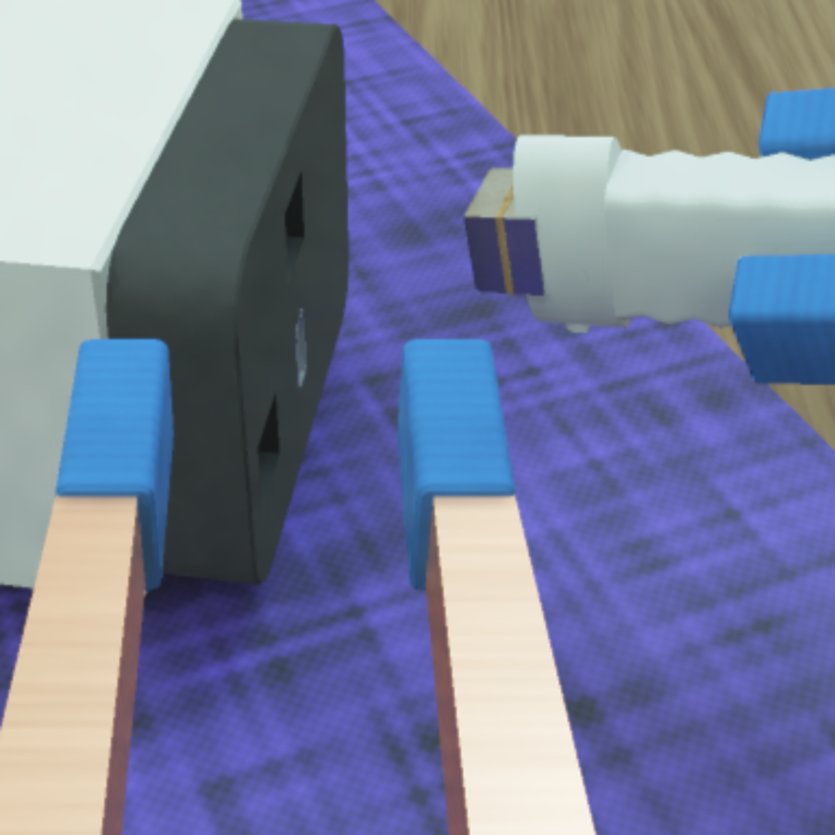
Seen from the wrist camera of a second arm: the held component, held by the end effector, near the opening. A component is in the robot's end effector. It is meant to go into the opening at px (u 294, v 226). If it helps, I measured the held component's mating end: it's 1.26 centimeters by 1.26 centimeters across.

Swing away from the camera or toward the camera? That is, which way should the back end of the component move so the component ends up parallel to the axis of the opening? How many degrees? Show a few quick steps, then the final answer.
If it were straight, the component would be seen about 86° from end-on
It's seen about 72° from end-on
Its back end leans 86 - 72 = 14° toward the camera, so its tip points away from the camera
Answer: Away, 14°
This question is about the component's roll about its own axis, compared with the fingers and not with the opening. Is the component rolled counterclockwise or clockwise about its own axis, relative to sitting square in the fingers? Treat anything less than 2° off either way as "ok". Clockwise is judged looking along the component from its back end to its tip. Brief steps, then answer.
Across its tip, its midline runs from (476, 193) to (487, 264)
Square in the fingers, that would run from (472, 203) to (491, 254)
So it's rolled about 20° clockwise
Answer: Clockwise
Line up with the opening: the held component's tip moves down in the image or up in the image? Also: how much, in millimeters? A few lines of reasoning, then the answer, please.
Tip at (482, 229), opening at (294, 226)
Gap along the axis ≈ 29.9 mm
Pushed straight in, it lands at (274, 213)
Its miss has a component of 11.4 px up in the image
Scale that way ≈ 6.66 px/mm
Offset = 11.4 / 6.66 = 1.7 mm
Answer: Down, 1.7 mm
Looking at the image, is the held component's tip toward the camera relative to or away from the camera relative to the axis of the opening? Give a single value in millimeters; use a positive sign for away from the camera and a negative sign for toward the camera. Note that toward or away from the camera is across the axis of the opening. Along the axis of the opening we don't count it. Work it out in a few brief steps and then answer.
Tip at (482, 229), opening at (294, 226)
Gap along the axis ≈ 29.9 mm
Pushed straight in, it lands at (274, 213)
Its miss has a component of 21.1 px toward the camera
Scale that way ≈ 1.29 px/mm
Offset = 21.1 / 1.29 = 16.4 mm
Answer: -16.4
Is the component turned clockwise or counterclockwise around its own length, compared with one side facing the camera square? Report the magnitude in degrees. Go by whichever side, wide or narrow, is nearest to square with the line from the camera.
Counterclockwise, 34°
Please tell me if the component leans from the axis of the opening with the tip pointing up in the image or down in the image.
Down
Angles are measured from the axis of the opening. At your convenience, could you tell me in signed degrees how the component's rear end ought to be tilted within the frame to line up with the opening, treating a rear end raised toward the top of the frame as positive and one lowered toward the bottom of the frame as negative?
-2°
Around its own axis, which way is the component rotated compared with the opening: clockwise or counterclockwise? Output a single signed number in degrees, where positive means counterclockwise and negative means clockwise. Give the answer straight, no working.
1
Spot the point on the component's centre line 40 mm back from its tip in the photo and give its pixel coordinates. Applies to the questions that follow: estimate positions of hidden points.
(777, 243)
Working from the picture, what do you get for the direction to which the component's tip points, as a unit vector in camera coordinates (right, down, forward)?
[-0.90, -0.06, 0.43]
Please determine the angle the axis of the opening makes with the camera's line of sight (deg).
79°
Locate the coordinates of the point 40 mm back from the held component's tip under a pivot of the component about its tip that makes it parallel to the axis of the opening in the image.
(777, 252)
